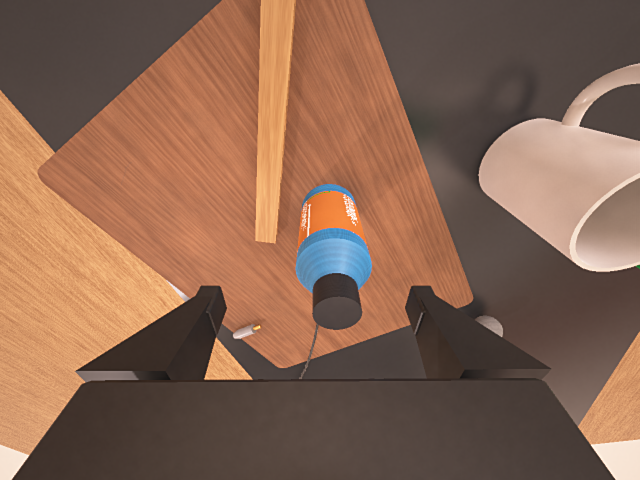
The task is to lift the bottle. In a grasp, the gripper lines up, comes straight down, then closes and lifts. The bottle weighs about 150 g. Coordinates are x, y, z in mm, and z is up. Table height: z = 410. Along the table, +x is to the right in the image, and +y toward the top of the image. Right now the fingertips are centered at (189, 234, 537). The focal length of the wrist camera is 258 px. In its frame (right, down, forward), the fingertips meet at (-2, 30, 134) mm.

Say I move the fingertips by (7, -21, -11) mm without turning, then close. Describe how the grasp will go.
It's held firmly, and lifts cleanly.

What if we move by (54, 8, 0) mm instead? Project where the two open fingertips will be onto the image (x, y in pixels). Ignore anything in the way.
(329, 285) and (516, 285)

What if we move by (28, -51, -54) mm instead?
(292, 291) and (410, 291)
